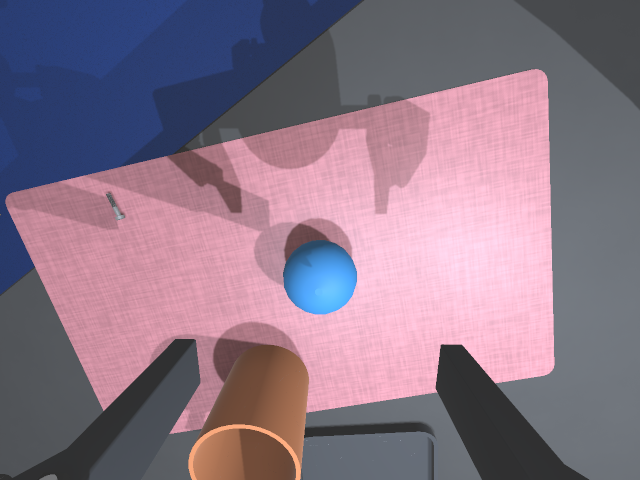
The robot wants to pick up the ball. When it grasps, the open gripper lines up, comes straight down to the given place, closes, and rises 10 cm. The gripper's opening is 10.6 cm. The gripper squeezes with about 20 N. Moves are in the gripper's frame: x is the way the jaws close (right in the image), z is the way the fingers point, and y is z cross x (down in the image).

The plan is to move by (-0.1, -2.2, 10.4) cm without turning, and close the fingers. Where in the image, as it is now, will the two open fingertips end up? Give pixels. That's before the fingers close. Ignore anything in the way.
(254, 250) and (387, 252)

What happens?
It slips out of the fingers as they lift.

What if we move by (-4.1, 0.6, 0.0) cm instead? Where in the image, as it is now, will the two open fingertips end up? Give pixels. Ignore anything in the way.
(111, 370) and (344, 376)

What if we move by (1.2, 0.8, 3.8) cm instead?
(250, 331) and (432, 334)
